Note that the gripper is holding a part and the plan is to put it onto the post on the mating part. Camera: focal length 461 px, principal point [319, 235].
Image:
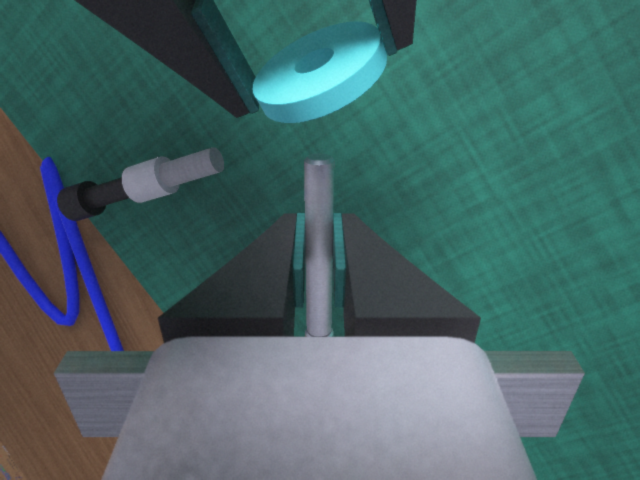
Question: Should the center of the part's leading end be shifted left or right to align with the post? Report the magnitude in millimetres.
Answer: Left, 0.9 mm

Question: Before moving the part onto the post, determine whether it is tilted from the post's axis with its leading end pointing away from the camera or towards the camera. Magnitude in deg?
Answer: Away, 18.7°

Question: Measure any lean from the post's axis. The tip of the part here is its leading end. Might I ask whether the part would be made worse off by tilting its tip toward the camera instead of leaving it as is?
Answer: No

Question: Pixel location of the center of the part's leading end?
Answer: [322, 80]

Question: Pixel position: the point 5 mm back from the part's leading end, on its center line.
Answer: [314, 62]

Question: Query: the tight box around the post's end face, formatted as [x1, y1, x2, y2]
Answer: [307, 153, 330, 160]

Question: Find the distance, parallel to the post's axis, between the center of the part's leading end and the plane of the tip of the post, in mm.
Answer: 18.5 mm

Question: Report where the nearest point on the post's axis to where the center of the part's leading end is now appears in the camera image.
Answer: [319, 82]

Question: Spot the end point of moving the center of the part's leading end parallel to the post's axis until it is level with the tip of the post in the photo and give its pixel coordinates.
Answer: [322, 154]
